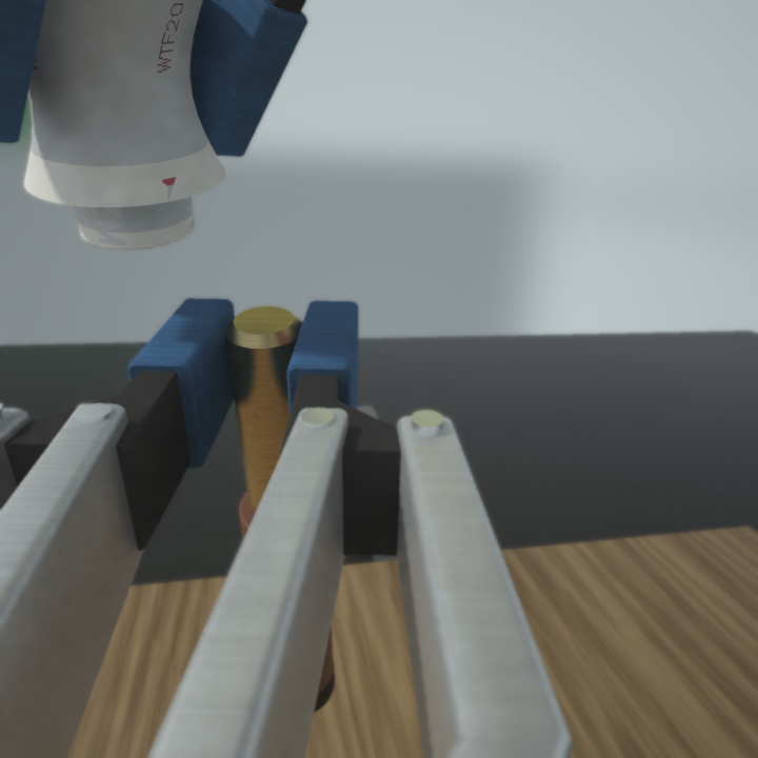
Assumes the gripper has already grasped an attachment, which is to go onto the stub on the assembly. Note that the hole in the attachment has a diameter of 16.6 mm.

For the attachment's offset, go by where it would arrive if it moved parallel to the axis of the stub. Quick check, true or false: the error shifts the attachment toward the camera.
False
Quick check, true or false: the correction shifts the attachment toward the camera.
True
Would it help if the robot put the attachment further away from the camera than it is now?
No
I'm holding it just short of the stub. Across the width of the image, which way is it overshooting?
To the left.
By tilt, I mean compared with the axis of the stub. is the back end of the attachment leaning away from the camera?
no
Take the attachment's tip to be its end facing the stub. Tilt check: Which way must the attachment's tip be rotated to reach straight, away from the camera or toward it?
The tip must be rotated 1.8° toward the camera.
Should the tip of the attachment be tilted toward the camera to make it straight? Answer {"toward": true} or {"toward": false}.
{"toward": true}
